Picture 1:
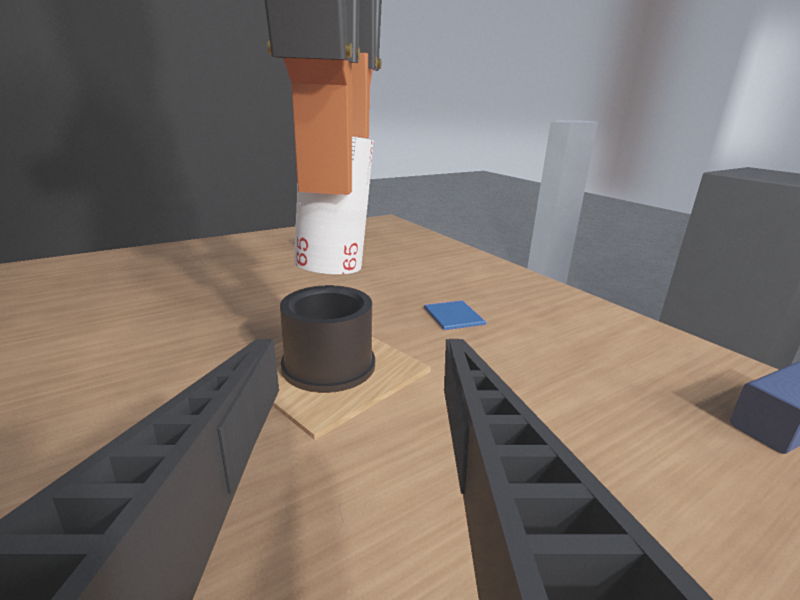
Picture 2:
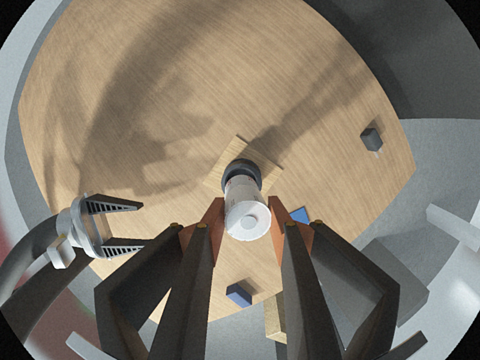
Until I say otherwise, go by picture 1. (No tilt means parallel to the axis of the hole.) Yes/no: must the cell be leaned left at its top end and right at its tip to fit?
yes
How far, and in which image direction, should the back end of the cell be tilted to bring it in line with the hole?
6° to the left
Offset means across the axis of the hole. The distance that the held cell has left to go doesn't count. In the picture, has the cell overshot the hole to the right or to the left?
It has overshot to the right.
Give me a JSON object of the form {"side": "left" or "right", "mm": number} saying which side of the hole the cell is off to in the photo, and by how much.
{"side": "right", "mm": 1.1}
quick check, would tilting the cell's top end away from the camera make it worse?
yes
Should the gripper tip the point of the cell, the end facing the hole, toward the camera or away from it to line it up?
Away from it
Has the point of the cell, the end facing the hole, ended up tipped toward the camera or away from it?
Toward the camera
